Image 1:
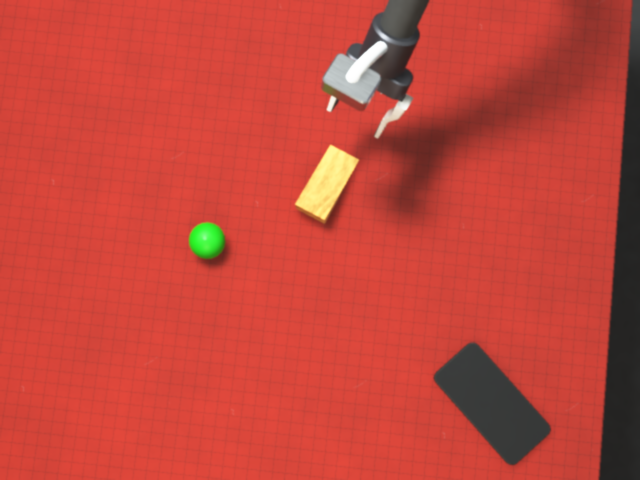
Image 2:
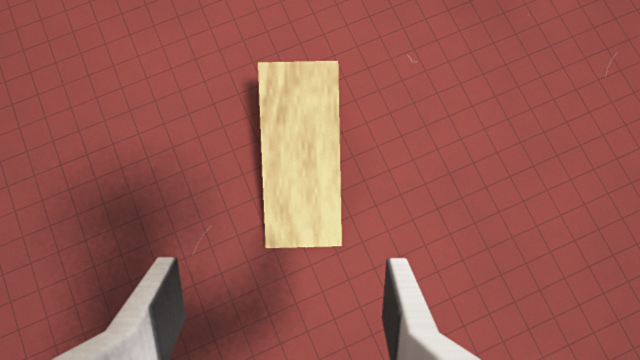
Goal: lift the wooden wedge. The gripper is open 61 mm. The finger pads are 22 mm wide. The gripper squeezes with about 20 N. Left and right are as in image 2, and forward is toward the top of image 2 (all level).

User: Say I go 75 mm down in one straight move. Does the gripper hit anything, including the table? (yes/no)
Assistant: no
